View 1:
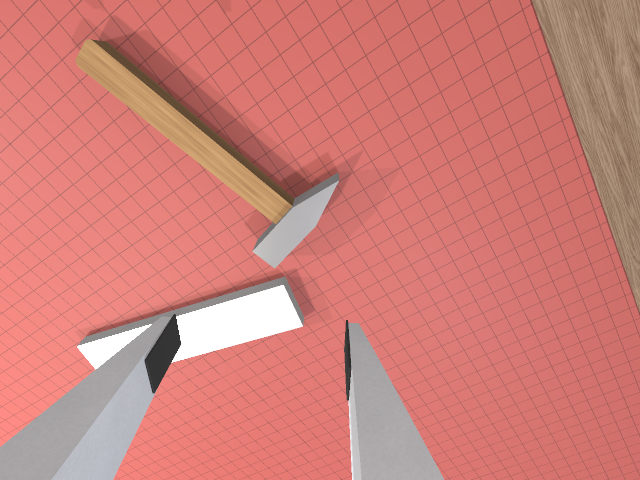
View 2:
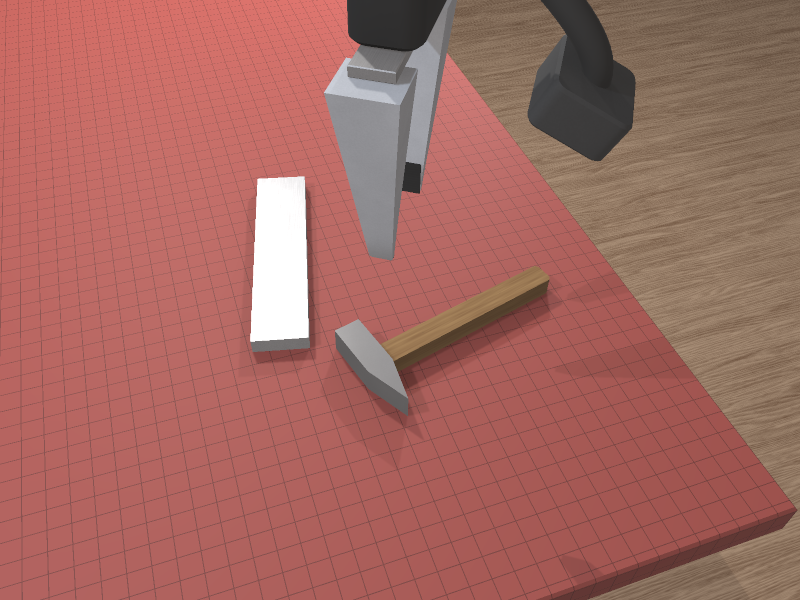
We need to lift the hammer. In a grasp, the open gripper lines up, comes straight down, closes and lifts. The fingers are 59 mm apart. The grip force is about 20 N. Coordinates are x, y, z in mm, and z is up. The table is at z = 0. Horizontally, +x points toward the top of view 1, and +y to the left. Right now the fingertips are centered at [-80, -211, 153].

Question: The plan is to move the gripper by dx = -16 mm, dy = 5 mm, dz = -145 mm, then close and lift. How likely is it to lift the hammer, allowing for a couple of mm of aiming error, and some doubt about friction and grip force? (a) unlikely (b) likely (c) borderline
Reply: b
